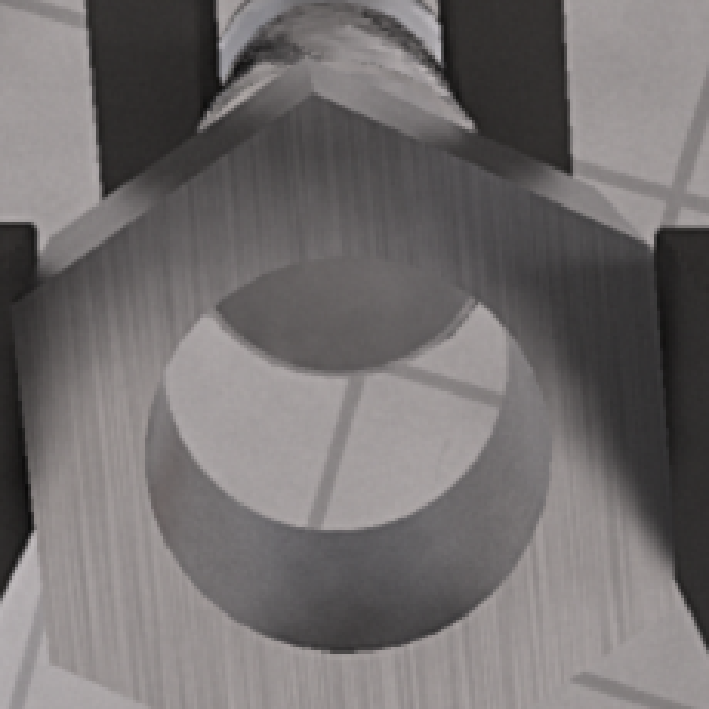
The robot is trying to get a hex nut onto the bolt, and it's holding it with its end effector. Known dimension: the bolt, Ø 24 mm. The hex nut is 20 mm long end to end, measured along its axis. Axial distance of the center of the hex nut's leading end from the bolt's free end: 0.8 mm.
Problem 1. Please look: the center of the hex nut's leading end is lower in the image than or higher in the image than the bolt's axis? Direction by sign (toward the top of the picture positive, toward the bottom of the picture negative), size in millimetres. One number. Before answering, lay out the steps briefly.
Leading end at [335, 363], bolt at [338, 222]
Gap along the axis ≈ 0.8 mm
Pushed straight on, it lands at [335, 360]
Its miss has a component of 138.7 px toward the bottom of the picture
Scale that way ≈ 13.76 px/mm
Offset = 138.7 / 13.76 = 10.1 mm
=> -10.1
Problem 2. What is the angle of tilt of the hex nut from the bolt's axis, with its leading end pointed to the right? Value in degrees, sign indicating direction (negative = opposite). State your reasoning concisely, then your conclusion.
Leading end at [335, 363]
20 mm back along its center line: [347, 454]
If it were straight, that would be at [337, 454]
The difference has a component of 10.4 px to the right
At about 16.57 px/mm, that's 10.4 / 16.57 = 0.6 mm
Its rear end leans asin(0.6 / 20) = 2° that way, so its leading end points to the left
=> -2
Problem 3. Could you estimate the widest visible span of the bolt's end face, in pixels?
305 px
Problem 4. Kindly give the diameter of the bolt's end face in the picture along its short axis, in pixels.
298 px
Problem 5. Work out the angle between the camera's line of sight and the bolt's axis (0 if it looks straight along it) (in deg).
11°
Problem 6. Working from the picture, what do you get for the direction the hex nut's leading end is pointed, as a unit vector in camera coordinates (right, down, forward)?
[0.00, -0.09, 1.00]
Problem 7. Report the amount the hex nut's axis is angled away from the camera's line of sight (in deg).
16°
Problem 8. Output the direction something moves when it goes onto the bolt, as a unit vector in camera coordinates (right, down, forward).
[0.03, -0.09, 1.00]
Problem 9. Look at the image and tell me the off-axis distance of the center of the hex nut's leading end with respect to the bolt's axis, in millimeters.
10.1 mm
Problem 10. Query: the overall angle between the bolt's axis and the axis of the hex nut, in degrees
2°
